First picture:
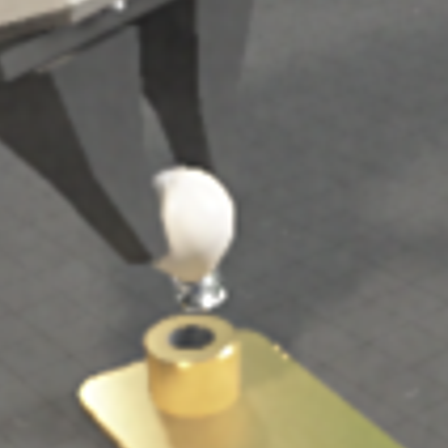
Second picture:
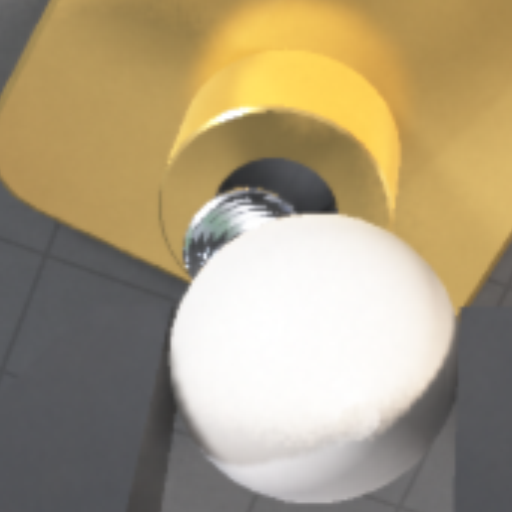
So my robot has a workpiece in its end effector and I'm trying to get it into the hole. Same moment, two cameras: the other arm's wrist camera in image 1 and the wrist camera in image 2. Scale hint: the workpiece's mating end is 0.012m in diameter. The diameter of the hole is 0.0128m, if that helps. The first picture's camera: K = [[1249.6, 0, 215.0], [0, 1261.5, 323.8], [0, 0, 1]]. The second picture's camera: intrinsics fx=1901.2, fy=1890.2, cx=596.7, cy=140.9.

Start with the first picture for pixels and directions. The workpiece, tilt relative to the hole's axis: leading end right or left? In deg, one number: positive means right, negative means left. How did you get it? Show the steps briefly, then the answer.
Leading end at (201, 295)
30 mm back along its center line: (179, 211)
If it were straight, that would be at (194, 185)
The difference has a component of 16.7 px left
At about 4.21 px/mm, that's 16.7 / 4.21 = 4.0 mm
Its back end leans asin(4.0 / 30) = 8° that way, so its leading end points right
Answer: 8
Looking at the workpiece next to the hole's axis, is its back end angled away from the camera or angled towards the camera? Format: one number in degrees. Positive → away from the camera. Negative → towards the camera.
-19
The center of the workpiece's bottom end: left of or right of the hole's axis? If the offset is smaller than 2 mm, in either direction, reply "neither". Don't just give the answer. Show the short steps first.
Leading end at (201, 295), hole at (190, 337)
Gap along the axis ≈ 12.2 mm
Pushed straight in, it lands at (203, 337)
Its miss has a component of 13.0 px right
Scale that way ≈ 3.88 px/mm
Offset = 13.0 / 3.88 = 3.4 mm
Answer: right
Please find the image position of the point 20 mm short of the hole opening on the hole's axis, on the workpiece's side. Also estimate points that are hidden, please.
(186, 268)
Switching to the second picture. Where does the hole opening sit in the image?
(275, 214)
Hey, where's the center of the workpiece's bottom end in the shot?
(243, 242)
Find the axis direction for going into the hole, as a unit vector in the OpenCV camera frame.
[-0.05, -0.40, 0.91]
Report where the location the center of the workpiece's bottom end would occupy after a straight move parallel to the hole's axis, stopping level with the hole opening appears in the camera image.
(257, 188)
